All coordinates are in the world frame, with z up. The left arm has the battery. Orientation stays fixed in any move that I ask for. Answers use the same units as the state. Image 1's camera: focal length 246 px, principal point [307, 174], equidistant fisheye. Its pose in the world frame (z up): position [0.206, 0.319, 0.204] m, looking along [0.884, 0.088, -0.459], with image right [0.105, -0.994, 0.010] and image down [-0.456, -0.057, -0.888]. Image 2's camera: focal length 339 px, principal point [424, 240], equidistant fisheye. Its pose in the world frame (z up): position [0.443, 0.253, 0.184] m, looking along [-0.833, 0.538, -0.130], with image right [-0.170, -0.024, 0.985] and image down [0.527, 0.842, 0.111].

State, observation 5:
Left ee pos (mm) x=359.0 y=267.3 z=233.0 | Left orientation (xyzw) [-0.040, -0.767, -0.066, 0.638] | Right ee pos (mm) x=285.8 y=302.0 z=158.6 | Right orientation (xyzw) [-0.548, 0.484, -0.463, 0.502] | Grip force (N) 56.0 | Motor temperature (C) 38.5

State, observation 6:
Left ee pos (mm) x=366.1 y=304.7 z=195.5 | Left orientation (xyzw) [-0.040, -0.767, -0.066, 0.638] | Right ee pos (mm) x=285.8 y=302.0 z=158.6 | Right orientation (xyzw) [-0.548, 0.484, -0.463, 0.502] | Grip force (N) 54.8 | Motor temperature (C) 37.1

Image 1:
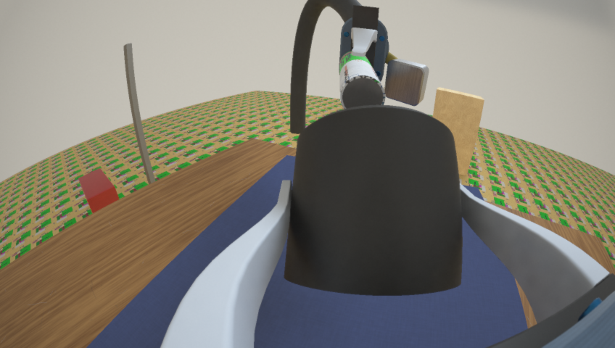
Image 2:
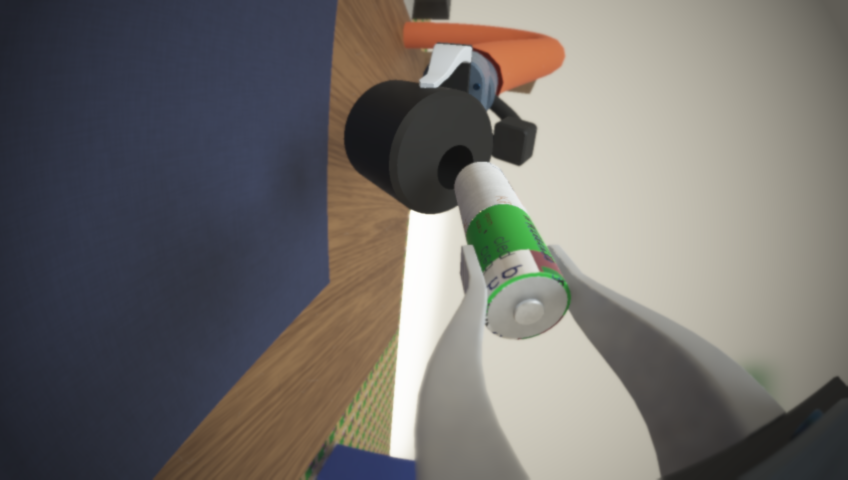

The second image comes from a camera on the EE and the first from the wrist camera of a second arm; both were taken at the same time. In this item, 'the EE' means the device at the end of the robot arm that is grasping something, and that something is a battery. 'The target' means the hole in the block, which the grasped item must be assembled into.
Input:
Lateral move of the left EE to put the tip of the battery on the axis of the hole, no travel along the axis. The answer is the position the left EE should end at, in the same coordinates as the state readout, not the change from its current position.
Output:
x=359.4 y=307.1 z=202.3
